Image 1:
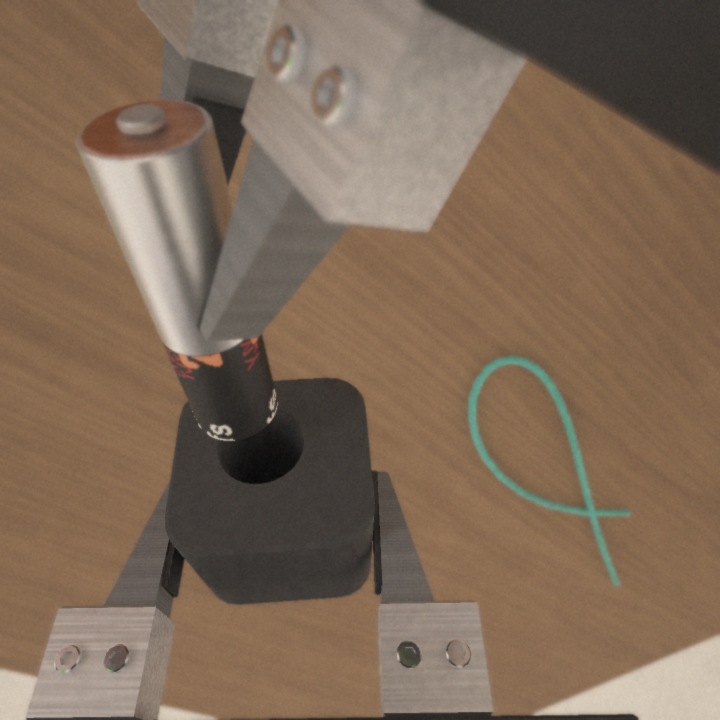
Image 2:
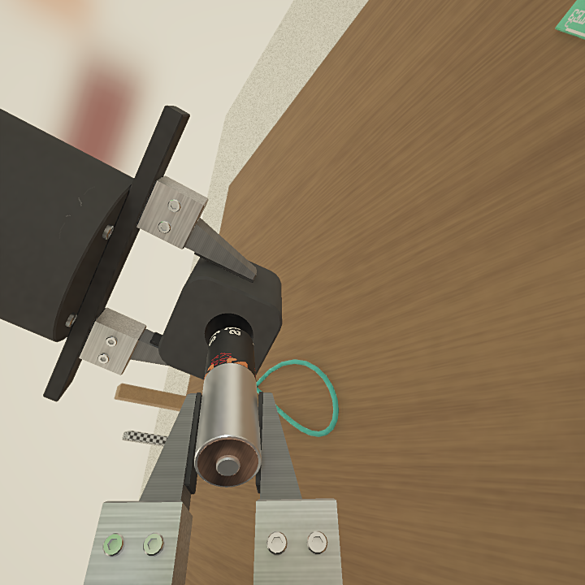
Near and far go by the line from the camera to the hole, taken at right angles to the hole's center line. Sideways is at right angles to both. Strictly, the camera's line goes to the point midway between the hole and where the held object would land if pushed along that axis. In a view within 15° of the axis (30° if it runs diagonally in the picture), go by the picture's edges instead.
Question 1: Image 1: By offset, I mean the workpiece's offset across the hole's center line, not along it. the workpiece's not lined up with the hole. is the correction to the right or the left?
to the right
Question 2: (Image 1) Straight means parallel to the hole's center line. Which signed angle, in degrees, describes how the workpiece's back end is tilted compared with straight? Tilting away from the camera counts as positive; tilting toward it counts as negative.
+5°
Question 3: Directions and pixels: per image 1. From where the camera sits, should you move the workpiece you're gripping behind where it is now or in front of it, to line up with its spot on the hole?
In front
